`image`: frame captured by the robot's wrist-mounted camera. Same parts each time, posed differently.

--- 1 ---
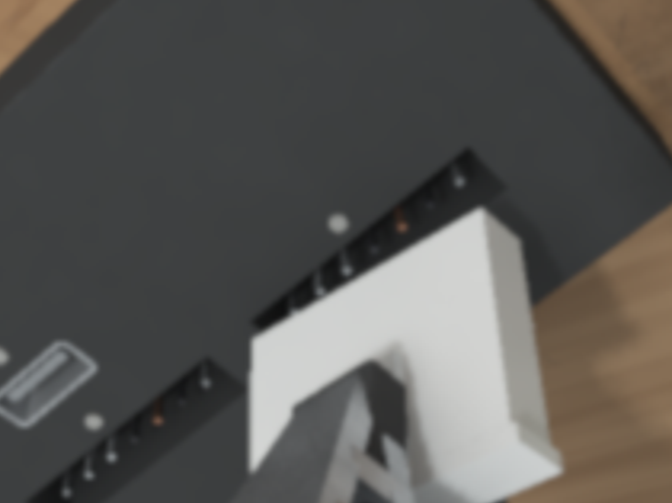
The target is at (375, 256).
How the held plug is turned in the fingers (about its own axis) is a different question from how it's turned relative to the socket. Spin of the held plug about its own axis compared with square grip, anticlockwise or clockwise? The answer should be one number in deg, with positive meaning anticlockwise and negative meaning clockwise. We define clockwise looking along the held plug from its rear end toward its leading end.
-1

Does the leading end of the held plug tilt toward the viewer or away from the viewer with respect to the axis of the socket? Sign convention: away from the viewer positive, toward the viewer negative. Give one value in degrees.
-15

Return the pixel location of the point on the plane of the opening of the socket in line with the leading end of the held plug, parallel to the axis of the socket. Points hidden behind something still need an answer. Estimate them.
(374, 257)

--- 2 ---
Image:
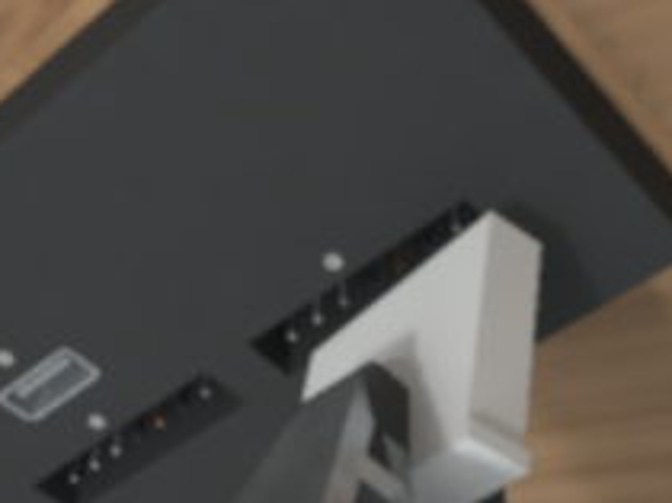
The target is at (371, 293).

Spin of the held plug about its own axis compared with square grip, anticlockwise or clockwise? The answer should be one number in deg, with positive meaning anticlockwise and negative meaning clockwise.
12

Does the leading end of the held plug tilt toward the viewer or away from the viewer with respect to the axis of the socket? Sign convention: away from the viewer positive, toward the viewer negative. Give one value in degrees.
-8

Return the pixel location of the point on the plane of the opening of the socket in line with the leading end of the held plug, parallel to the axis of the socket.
(419, 276)

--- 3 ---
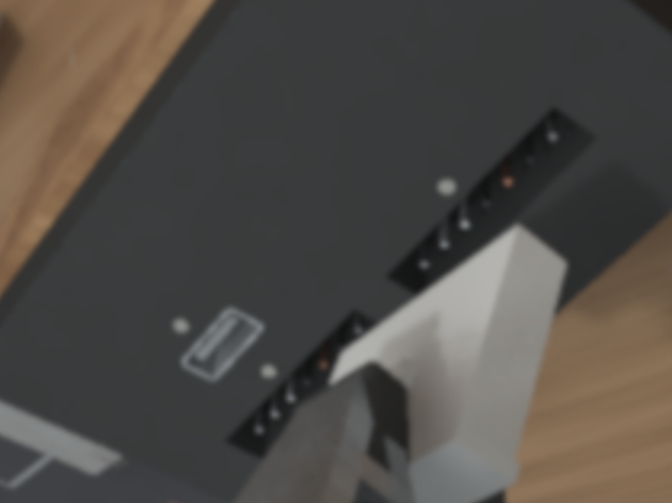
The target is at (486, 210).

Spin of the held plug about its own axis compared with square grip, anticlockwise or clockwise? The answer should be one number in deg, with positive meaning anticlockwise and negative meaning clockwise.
13

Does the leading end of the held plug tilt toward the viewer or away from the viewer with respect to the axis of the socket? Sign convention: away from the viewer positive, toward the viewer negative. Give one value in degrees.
-5

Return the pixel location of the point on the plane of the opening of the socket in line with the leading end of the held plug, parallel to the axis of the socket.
(441, 188)

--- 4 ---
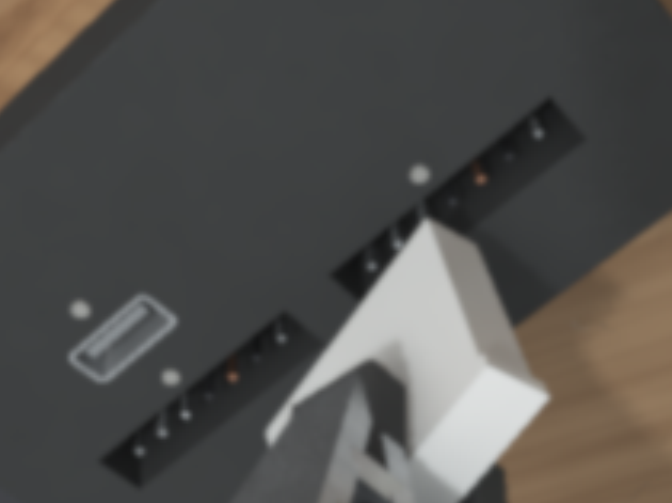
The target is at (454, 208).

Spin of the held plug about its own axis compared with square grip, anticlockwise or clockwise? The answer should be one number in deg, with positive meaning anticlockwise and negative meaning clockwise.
14

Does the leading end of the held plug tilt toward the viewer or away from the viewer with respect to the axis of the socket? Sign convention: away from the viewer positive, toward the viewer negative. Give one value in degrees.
2

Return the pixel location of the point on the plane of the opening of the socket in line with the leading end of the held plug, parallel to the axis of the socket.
(359, 291)

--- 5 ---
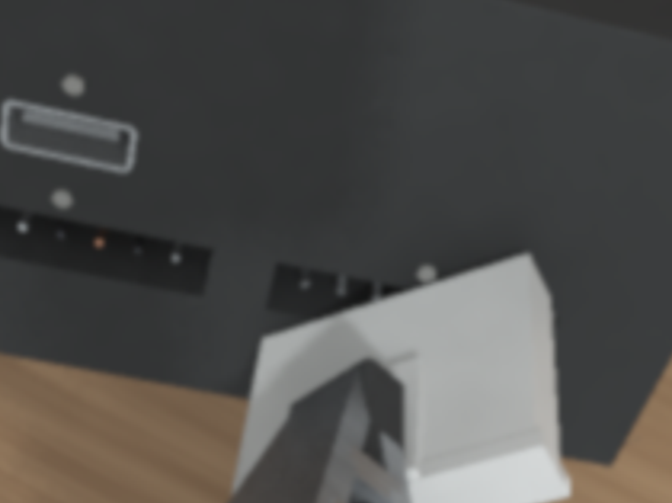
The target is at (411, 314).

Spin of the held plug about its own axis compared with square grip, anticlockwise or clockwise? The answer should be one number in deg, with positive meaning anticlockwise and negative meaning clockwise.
-15

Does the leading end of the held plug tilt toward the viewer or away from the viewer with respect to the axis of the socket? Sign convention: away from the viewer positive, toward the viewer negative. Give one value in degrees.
1

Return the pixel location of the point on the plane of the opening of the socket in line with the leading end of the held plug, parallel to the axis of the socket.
(403, 302)

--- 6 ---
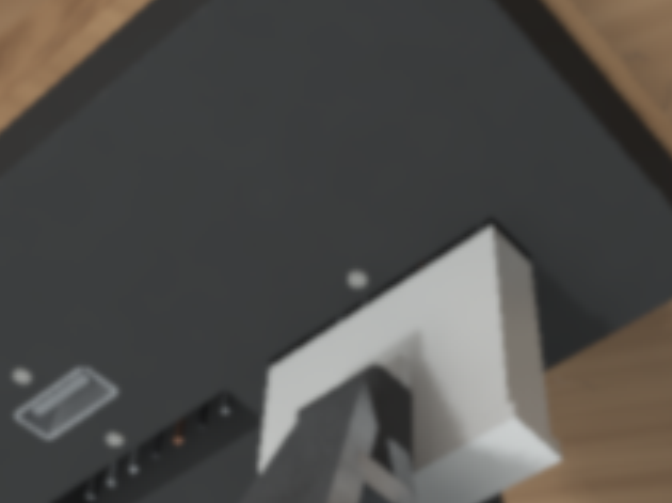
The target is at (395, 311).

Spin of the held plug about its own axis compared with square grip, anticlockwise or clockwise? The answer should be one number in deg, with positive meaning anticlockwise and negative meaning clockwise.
0

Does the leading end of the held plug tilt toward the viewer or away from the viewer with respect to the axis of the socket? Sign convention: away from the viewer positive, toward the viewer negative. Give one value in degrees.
0

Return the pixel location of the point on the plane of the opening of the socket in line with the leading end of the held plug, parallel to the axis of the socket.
(395, 311)

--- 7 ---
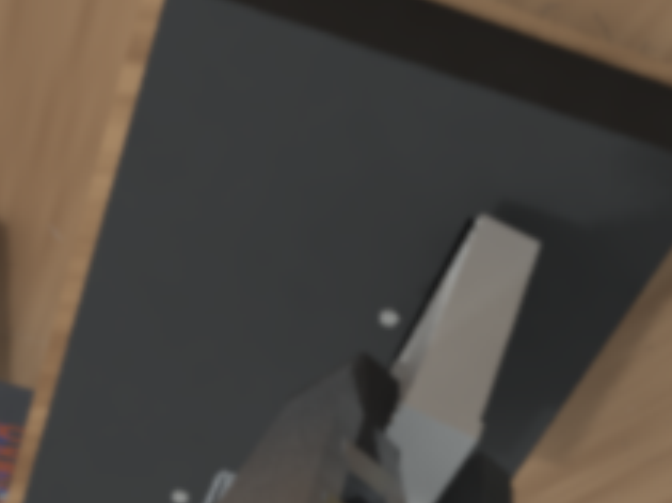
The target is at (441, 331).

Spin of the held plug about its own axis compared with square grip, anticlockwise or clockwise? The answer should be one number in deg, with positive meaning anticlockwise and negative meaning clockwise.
30

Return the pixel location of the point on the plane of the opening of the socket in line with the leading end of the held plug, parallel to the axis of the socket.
(453, 307)

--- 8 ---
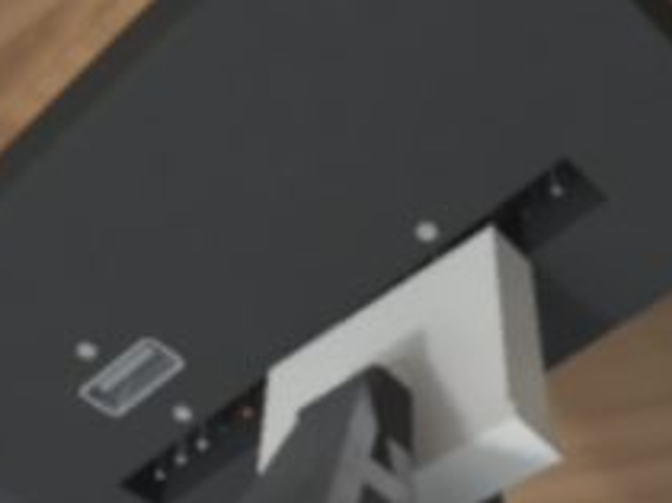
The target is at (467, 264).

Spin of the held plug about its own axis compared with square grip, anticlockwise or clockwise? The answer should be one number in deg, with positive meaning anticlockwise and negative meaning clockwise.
0

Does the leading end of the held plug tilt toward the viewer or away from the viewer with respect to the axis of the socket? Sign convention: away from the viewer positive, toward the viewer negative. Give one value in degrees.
0

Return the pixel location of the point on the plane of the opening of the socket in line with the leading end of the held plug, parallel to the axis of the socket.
(395, 315)
